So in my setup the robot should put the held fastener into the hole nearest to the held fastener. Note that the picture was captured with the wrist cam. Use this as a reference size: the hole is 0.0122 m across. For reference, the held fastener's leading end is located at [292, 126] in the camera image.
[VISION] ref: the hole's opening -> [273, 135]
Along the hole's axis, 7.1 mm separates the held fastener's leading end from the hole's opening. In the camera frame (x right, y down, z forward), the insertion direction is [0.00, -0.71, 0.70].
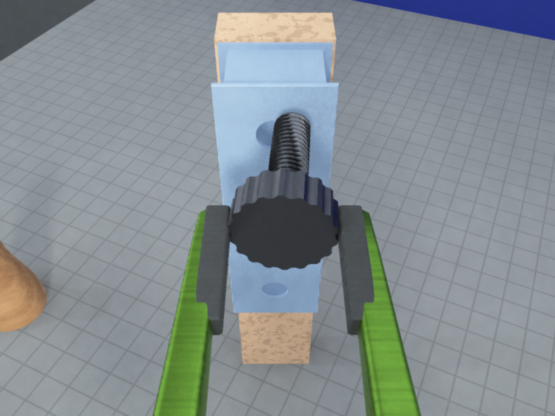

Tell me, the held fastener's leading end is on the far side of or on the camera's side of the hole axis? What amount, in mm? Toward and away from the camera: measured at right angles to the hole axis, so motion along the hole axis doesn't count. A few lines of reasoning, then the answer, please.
Leading end at [292, 126], hole at [273, 135]
Gap along the axis ≈ 7.1 mm
Pushed straight in, it lands at [291, 113]
Its miss has a component of 21.5 px towards the camera
Scale that way ≈ 2.44 px/mm
Offset = 21.5 / 2.44 = 8.8 mm
Final answer: Camera's side, 8.8 mm
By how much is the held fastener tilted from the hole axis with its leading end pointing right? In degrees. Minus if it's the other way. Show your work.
Leading end at [292, 126]
30 mm back along its center line: [286, 192]
If it were straight, that would be at [294, 192]
The difference has a component of 7.9 px left
At about 3.59 px/mm, that's 7.9 / 3.59 = 2.2 mm
Its rear end leans asin(2.2 / 30) = 4° that way, so its leading end points right
Final answer: 4
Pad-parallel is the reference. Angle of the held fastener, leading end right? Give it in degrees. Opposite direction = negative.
4
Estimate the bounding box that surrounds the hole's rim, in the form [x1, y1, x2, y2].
[255, 120, 291, 149]
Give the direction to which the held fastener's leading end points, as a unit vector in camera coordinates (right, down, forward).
[0.07, -0.71, 0.70]
